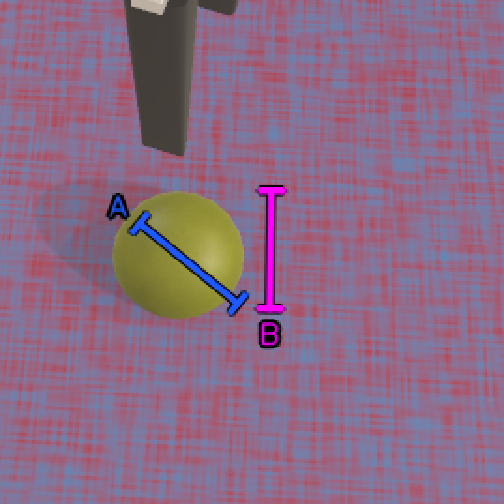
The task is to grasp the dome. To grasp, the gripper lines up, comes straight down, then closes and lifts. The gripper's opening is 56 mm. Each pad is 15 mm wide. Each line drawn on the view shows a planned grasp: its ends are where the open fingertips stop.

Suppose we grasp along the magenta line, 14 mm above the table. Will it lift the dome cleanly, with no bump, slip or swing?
No.
